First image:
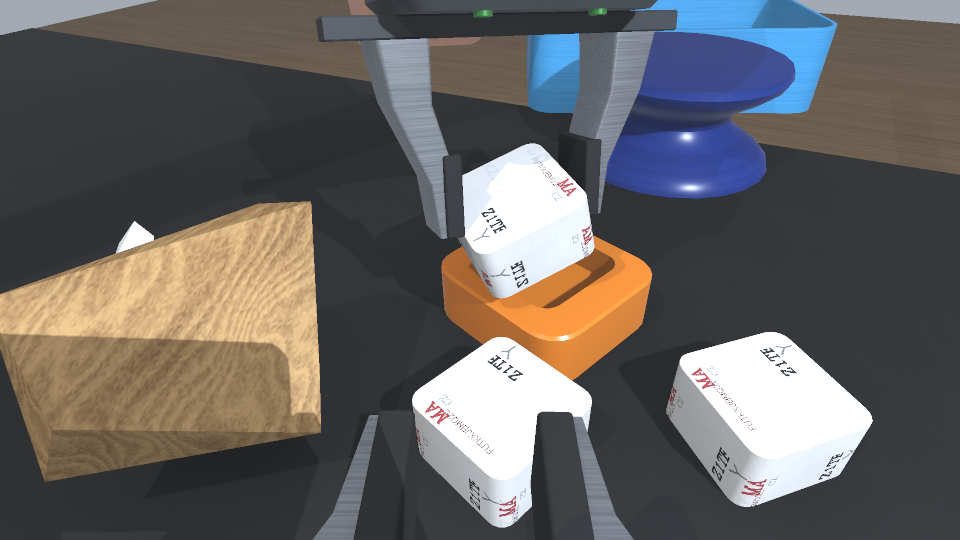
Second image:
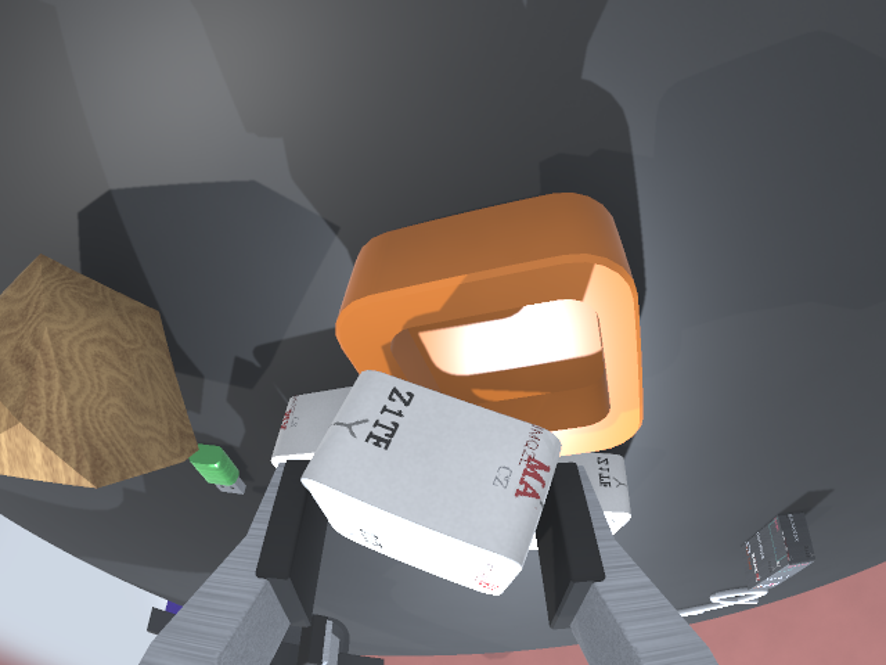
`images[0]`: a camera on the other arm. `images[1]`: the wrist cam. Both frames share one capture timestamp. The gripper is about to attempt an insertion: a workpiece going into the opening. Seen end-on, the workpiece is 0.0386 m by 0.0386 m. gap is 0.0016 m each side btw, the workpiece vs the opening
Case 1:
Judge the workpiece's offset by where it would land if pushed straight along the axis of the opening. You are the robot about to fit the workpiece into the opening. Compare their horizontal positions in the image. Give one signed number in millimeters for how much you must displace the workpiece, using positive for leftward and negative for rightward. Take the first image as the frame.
-7.5 mm
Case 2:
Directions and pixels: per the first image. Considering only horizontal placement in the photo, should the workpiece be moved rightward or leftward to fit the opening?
It should be moved rightward.
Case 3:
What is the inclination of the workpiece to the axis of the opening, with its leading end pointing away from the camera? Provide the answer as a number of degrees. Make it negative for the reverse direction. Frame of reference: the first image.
13.9
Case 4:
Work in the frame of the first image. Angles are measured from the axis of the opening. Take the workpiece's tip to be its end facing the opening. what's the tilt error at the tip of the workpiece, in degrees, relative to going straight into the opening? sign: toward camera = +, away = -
-13.9°
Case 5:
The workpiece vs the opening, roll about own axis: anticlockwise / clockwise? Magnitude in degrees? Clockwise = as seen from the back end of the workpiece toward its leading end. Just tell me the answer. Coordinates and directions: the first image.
clockwise, 20.5 deg
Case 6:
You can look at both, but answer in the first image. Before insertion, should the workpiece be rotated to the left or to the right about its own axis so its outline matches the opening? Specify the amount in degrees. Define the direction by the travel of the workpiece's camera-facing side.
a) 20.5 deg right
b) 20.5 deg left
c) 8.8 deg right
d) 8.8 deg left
a
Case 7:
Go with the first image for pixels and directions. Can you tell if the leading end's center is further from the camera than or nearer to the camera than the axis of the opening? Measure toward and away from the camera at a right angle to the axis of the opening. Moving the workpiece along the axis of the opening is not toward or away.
nearer
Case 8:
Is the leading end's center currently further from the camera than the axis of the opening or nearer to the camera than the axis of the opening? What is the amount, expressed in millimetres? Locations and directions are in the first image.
nearer, 8.1 mm
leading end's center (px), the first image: (523, 241)
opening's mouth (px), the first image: (543, 261)
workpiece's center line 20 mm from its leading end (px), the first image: (510, 199)
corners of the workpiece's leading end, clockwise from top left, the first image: (454, 233), (546, 187), (600, 249), (496, 303)
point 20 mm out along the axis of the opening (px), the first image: (545, 215)
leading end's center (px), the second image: (455, 446)
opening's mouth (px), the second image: (508, 383)
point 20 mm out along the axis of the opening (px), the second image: (508, 465)
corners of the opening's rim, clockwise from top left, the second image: (379, 333), (595, 293), (612, 422), (446, 444)
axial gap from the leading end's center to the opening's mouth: 14.4 mm
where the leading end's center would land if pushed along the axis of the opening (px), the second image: (459, 390)
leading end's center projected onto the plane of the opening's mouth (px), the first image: (522, 274)
